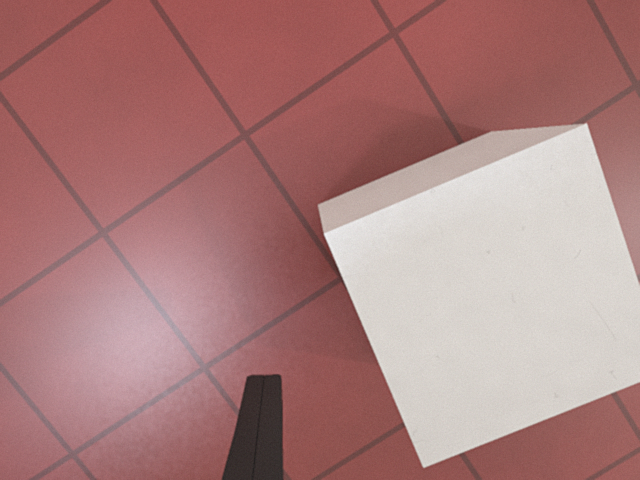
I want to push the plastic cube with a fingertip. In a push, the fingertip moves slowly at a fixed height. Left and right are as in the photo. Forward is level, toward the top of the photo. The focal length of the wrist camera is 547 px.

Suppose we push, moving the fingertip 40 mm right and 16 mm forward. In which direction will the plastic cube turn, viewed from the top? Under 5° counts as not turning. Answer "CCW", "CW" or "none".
none

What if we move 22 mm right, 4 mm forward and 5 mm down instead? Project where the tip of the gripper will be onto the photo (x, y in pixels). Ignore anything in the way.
(361, 357)

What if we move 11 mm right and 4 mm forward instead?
(313, 368)

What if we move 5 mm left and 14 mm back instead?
(245, 441)

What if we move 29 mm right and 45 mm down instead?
(369, 321)

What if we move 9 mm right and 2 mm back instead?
(305, 394)

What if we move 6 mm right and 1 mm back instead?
(290, 388)
